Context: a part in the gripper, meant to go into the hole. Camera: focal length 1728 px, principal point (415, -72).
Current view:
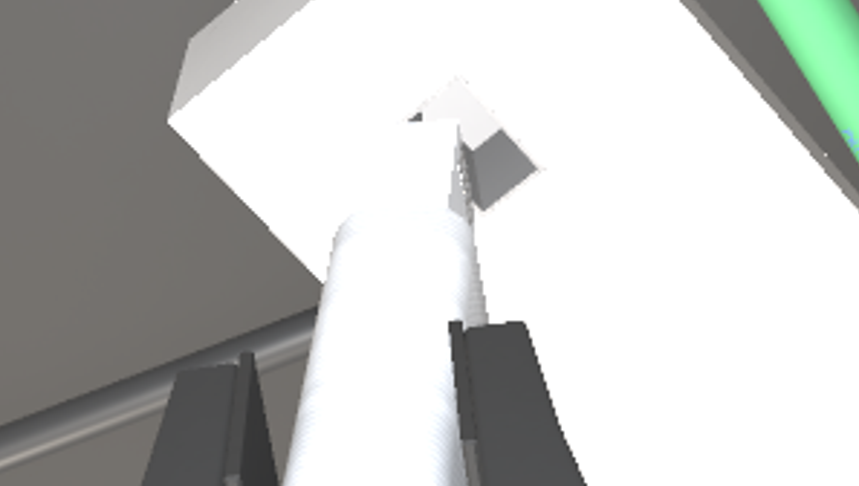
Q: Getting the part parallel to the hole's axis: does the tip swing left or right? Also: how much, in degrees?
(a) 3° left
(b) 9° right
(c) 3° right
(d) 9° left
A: d
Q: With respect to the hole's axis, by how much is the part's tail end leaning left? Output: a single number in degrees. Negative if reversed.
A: 9
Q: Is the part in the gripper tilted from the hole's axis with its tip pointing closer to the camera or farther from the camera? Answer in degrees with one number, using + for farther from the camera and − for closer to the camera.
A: -13
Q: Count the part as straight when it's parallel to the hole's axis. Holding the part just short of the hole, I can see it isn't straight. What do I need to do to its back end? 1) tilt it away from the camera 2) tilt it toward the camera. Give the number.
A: 2
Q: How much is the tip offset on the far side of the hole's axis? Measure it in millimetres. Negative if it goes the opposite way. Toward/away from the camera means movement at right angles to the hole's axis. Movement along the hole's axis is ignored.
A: -2.2
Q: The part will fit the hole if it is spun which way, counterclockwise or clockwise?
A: counterclockwise
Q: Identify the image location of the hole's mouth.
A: (470, 146)
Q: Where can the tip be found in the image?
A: (430, 173)
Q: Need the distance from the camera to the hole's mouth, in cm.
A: 16.4 cm
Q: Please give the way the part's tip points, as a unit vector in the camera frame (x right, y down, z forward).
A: [0.09, -0.49, 0.86]
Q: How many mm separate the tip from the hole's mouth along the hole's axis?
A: 9.9 mm
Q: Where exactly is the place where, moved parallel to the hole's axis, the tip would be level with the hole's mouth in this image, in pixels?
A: (426, 131)
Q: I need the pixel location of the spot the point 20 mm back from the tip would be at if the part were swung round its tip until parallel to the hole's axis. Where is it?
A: (442, 277)
